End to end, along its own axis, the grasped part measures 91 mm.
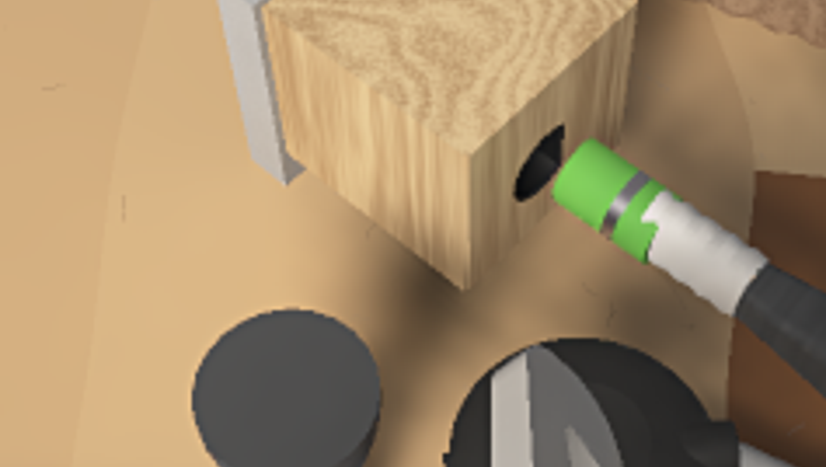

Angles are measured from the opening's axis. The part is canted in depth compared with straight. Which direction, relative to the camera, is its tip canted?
Toward the camera

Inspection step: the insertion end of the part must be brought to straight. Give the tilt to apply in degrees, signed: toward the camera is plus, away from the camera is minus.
-4°

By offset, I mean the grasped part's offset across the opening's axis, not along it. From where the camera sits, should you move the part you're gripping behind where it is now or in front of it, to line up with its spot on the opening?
Behind

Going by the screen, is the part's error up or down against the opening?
The error is up on the screen.

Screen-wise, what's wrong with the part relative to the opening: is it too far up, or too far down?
It's too far up on the screen.

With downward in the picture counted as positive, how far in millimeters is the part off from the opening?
-2.4 mm
